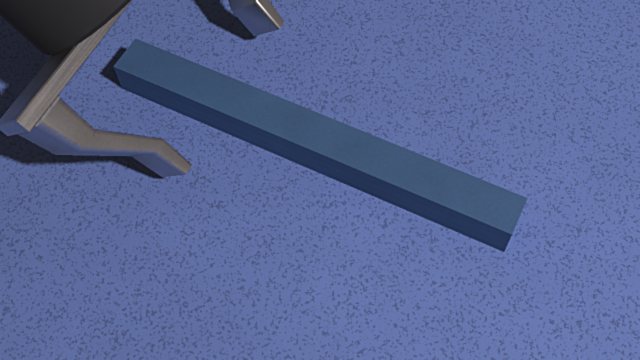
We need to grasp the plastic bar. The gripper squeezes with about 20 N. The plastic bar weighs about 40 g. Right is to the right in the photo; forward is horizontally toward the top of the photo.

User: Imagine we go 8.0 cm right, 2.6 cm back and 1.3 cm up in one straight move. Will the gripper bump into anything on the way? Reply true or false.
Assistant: false
